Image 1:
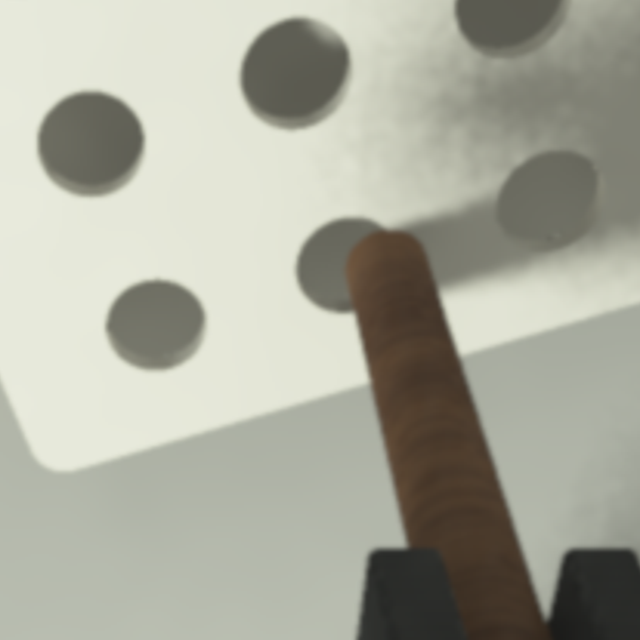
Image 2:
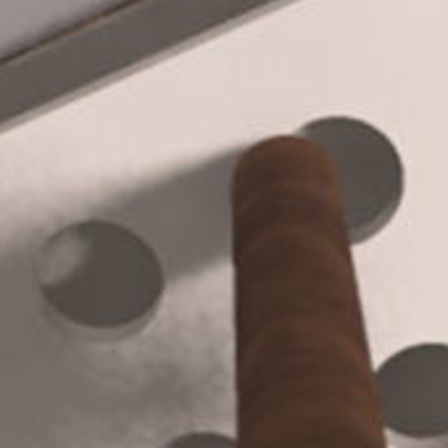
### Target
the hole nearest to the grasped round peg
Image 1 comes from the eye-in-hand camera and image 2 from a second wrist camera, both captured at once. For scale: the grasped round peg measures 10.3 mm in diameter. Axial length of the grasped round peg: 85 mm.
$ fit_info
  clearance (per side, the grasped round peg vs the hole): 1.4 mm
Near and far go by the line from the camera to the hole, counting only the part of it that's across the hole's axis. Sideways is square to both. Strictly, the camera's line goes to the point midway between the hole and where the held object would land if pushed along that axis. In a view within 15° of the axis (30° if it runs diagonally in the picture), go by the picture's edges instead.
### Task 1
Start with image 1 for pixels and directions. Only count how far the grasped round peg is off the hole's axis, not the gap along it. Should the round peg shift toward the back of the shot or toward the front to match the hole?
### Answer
Toward the front

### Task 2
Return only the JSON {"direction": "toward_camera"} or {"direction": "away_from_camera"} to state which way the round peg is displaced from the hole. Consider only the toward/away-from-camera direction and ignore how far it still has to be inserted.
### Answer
{"direction": "away_from_camera"}

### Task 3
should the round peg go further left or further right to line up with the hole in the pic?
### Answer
further left

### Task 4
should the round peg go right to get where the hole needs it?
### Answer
no

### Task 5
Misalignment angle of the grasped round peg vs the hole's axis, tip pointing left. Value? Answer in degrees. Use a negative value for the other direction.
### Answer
-1

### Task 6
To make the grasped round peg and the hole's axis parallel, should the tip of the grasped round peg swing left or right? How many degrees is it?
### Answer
left, 1 deg

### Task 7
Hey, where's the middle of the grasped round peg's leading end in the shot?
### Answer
(386, 267)

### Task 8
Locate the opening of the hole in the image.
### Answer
(347, 265)

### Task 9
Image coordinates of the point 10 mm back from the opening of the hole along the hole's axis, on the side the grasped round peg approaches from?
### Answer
(357, 301)

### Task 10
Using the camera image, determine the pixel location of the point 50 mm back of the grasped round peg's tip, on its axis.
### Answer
(444, 480)

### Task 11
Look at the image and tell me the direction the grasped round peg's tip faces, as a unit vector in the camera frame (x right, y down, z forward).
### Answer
[0.03, -0.63, 0.78]

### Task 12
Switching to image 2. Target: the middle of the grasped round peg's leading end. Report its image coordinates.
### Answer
(285, 187)

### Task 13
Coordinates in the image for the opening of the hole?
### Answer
(335, 183)

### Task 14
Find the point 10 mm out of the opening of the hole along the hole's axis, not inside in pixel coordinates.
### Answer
(341, 223)

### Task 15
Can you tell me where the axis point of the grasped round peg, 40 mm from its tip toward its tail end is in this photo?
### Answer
(304, 379)

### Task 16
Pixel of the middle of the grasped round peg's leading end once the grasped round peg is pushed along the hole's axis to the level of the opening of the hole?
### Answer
(284, 186)

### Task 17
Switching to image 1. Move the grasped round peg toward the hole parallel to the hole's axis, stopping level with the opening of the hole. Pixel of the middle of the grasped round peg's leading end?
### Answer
(386, 266)

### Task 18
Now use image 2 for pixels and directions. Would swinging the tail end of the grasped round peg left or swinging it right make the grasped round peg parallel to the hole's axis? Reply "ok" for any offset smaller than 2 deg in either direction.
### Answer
ok

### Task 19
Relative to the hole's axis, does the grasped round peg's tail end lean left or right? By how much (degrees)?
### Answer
right, 1 deg
